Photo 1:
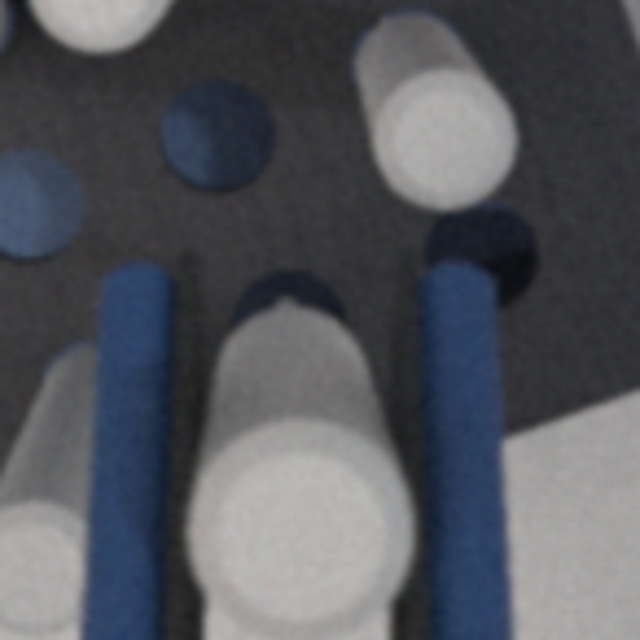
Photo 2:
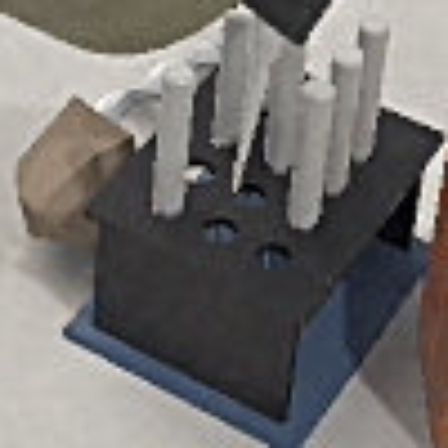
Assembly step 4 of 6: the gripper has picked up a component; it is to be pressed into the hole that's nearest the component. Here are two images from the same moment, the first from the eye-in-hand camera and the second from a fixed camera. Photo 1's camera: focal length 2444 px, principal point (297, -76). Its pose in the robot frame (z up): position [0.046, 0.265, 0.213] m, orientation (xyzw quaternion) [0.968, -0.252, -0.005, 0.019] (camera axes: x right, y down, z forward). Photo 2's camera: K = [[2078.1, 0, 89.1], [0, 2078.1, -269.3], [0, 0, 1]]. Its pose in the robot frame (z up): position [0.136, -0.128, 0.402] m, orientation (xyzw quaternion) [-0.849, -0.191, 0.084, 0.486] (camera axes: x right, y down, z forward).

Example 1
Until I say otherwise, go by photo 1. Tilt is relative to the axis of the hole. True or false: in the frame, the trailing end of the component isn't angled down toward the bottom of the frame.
True
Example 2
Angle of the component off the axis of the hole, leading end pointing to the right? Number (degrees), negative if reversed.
-1
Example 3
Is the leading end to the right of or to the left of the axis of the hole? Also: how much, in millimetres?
0 mm
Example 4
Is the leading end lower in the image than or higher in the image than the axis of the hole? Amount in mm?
4 mm higher
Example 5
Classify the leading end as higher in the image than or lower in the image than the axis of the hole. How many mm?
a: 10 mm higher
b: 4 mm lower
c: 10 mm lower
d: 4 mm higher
d
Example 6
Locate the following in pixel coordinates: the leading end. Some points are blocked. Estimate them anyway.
(286, 306)
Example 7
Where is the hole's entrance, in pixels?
(288, 326)
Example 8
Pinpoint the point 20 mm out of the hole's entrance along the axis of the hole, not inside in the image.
(287, 388)
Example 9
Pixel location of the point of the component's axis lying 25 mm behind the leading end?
(289, 346)
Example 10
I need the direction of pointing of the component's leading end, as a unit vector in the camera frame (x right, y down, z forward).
[-0.01, 0.06, 1.00]
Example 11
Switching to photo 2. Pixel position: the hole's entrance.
(220, 229)
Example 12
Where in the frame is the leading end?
(234, 190)
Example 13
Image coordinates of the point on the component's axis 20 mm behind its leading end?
(248, 125)
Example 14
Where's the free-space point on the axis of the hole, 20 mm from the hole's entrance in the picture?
(226, 168)
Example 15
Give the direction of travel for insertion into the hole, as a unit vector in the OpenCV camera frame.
[-0.04, 0.86, 0.51]
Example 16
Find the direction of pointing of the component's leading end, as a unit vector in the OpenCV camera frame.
[-0.13, 0.88, 0.47]
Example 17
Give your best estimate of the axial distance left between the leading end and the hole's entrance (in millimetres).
11
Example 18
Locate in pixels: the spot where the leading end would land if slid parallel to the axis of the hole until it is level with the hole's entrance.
(231, 223)
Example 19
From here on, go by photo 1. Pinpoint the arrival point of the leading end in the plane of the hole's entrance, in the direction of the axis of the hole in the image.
(287, 276)
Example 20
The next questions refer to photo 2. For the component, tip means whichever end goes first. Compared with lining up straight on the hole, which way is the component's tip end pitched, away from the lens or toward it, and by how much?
Toward the lens, 4°
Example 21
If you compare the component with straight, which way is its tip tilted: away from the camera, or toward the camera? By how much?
Toward the camera, 4 degrees
